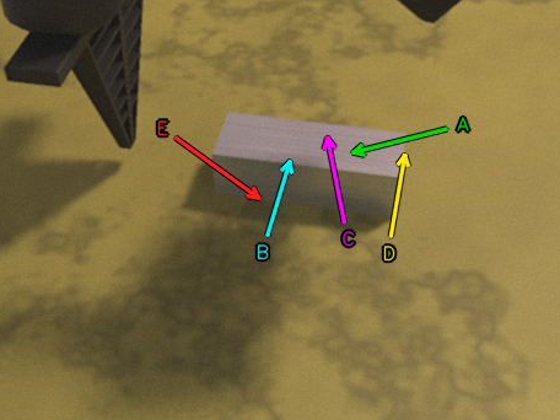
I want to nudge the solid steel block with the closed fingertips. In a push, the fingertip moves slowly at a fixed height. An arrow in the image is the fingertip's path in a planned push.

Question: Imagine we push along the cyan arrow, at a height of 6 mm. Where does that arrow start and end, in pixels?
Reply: From (267, 235) to (289, 161)

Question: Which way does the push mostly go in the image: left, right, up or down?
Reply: up

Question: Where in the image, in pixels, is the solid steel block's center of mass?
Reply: (310, 163)

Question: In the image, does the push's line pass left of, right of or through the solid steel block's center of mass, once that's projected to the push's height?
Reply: Left of it

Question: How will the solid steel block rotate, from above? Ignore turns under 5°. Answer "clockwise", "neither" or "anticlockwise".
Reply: clockwise
